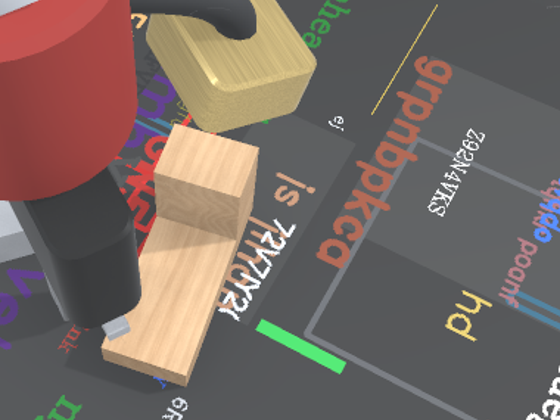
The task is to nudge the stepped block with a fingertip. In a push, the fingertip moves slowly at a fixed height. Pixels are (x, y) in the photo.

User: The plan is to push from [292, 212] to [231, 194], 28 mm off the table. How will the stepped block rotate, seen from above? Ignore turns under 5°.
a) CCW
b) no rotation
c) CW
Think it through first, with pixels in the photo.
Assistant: In the photo, it goes mostly left.
The center of mass is at [191, 235]. Projected to the push's height, it's at [191, 225].
The push's line passes above the center of mass.
Pushing left, above the center of mass, turns it counterclockwise.
Answer: a
